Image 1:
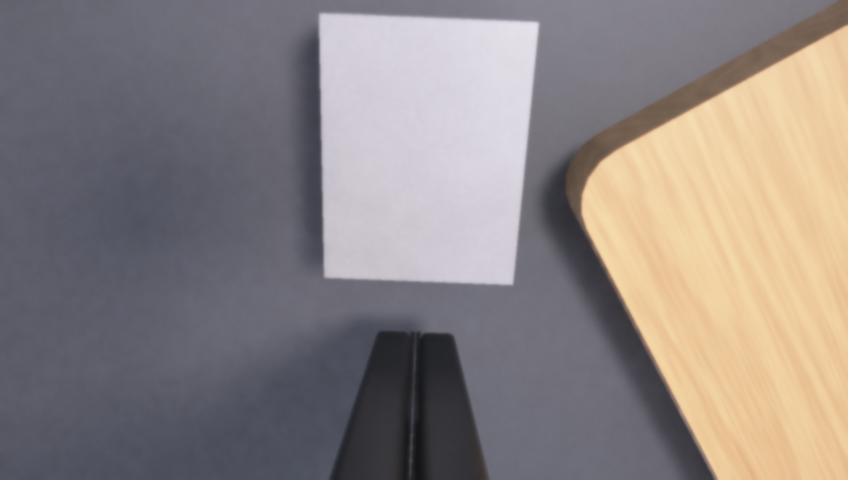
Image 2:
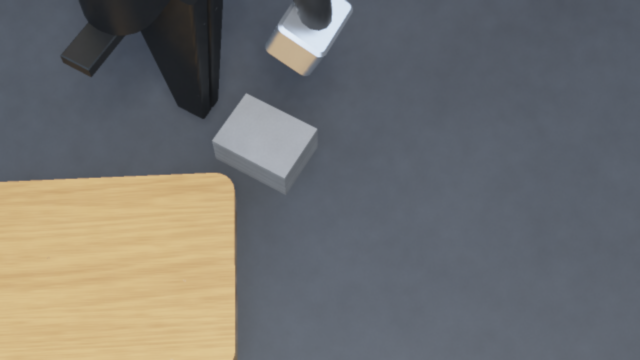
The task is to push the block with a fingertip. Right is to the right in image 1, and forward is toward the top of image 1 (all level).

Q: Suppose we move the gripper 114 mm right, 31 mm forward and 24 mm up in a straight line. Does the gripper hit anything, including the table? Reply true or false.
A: false
